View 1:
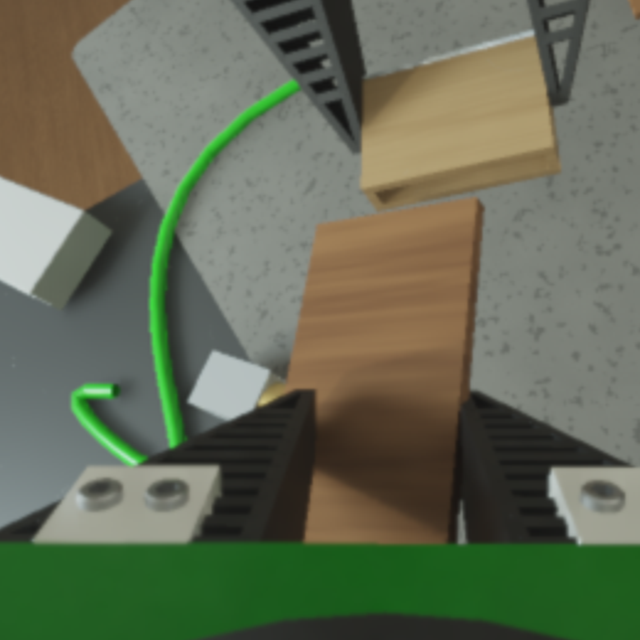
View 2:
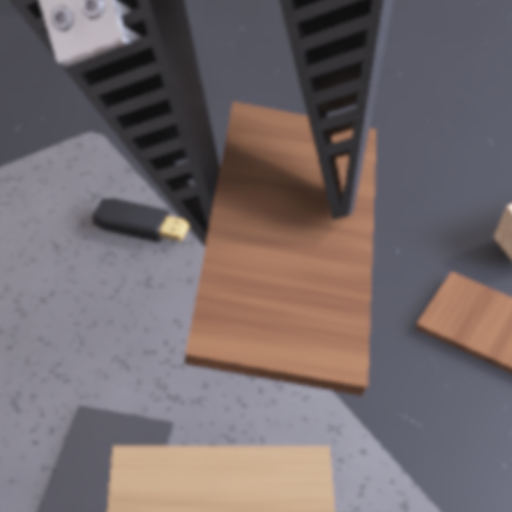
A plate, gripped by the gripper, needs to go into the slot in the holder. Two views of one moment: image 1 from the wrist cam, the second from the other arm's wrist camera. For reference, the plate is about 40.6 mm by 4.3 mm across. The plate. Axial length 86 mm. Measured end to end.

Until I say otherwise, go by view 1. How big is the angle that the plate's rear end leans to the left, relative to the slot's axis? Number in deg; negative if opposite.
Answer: 7.2
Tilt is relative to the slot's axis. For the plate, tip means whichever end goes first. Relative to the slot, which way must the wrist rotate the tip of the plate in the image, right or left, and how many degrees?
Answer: Left, 7.2 degrees
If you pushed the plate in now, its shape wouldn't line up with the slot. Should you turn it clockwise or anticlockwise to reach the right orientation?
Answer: Turn it clockwise.
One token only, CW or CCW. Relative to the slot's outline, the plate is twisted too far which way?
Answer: CCW
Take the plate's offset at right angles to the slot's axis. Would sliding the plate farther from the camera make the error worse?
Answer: No
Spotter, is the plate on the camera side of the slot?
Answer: Yes
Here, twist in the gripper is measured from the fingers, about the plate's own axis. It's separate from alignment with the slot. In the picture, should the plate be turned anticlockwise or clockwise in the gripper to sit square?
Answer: clockwise
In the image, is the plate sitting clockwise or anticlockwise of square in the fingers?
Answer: anticlockwise
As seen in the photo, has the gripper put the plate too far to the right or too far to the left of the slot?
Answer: It has put it too far to the left.
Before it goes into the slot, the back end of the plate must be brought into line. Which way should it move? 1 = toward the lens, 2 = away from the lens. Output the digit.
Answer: 1
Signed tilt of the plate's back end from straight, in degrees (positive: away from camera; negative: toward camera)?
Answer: +1.9°
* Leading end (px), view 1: (397, 215)
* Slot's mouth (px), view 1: (459, 181)
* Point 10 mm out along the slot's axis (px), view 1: (461, 215)
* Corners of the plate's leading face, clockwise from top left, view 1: (317, 223), (477, 195), (484, 206), (326, 232)
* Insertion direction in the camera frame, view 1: [0.00, -0.87, 0.49]
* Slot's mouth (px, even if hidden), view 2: (221, 457)
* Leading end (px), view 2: (275, 375)
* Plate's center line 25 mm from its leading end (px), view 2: (284, 288)
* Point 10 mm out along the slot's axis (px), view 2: (221, 419)
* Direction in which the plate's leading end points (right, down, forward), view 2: [-0.13, 0.86, -0.50]
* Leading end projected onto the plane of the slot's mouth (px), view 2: (277, 432)
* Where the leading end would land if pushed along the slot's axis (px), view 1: (396, 164)
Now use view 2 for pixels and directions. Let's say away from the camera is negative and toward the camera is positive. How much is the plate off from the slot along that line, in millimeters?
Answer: +11.2 mm
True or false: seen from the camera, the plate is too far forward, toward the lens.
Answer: True
